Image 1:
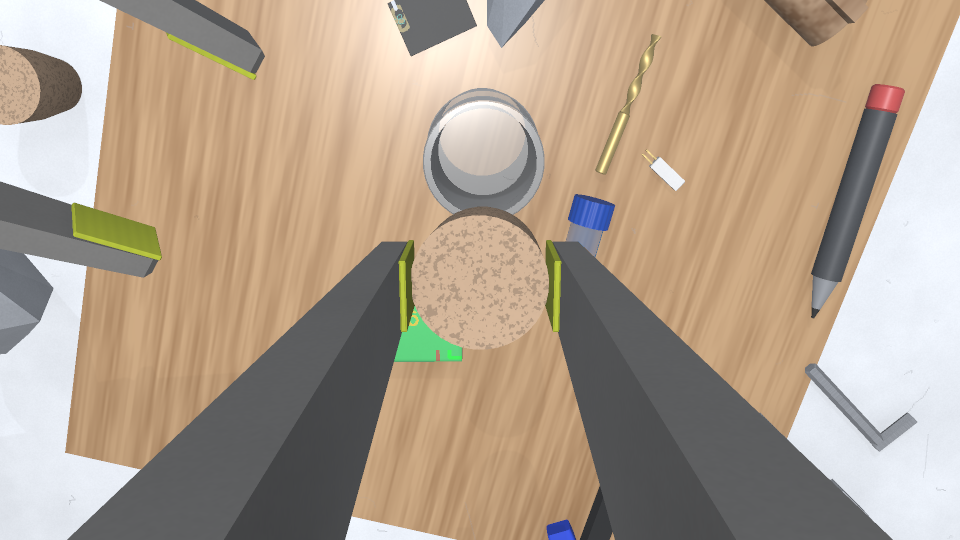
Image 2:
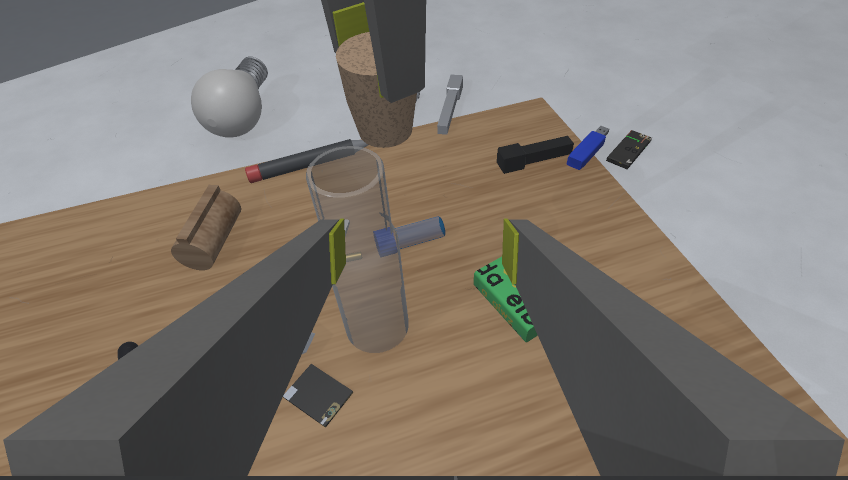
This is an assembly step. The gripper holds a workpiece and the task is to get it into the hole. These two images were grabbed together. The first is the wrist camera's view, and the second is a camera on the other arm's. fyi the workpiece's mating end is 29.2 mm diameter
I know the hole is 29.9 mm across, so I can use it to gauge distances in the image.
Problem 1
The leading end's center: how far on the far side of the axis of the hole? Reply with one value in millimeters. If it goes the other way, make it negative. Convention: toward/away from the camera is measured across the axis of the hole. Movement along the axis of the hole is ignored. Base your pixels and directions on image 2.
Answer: +9.0
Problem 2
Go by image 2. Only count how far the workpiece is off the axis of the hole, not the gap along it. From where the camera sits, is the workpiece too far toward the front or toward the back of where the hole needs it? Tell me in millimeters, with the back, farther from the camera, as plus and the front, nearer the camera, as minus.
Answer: +9.0 mm
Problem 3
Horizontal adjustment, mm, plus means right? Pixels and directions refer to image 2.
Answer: -20.4 mm
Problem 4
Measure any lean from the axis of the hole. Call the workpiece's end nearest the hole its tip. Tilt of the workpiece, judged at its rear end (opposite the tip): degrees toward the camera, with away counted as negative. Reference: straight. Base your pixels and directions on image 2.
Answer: 3°
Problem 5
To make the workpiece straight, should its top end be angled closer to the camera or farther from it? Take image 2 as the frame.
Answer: It should be angled farther from the camera.
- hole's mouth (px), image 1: x=483, y=162
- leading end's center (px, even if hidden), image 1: x=485, y=249
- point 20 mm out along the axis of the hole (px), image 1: x=484, y=171
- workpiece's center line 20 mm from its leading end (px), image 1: x=482, y=266
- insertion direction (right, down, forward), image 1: [0.00, -0.26, 0.97]
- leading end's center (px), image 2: x=385, y=130
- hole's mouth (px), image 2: x=344, y=169
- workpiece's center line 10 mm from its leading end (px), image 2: x=383, y=111
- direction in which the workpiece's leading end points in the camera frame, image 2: [0.04, 0.63, 0.78]
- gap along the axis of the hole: 11.2 mm
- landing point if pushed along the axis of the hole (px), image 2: x=388, y=150
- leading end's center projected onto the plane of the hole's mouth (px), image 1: x=485, y=240
